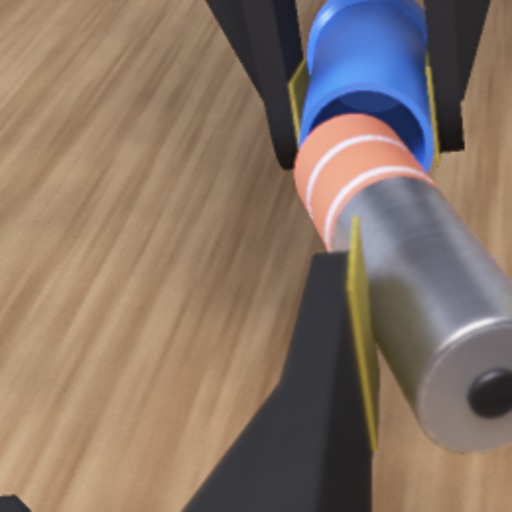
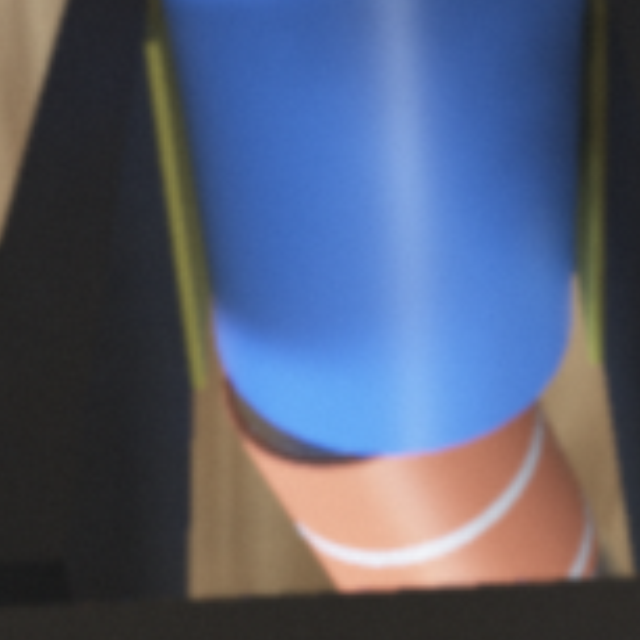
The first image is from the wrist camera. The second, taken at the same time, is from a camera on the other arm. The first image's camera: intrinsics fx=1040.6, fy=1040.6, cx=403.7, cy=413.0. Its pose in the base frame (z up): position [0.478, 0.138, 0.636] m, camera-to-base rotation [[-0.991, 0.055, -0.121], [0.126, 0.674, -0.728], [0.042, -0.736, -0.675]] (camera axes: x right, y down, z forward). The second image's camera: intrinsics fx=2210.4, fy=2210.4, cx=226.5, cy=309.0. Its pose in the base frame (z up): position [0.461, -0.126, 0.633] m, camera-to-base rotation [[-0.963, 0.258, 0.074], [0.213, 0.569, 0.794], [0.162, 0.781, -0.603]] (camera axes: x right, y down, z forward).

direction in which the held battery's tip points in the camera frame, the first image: [-0.29, -0.56, 0.78]
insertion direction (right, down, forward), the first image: [0.00, -0.63, 0.78]
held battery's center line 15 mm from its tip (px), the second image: (428,479)

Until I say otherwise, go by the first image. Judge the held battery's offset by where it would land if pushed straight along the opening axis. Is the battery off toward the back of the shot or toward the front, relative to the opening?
Toward the back

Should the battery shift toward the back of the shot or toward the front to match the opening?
Toward the front
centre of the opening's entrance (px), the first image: (366,148)

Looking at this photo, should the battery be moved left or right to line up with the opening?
It should be moved right.

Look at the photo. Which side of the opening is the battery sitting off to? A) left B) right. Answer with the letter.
A
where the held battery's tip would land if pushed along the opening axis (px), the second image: (348,299)
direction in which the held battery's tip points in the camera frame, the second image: [-0.38, -0.61, -0.69]

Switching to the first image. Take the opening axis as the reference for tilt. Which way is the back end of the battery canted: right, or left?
It's canted right.

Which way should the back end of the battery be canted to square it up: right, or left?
It should be canted left.
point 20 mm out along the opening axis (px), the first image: (362,206)
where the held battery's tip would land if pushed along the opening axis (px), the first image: (351,156)
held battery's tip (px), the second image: (353,347)
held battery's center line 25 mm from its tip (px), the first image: (393,236)
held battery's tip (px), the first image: (350,169)
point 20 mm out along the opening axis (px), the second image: (404,499)
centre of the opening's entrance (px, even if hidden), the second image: (392,311)

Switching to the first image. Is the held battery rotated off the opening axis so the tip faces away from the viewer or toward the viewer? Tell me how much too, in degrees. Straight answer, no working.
5 degrees away

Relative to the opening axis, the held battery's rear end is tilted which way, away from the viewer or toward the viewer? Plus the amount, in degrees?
5 degrees toward

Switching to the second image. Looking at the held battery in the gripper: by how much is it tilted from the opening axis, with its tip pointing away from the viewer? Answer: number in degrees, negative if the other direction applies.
1
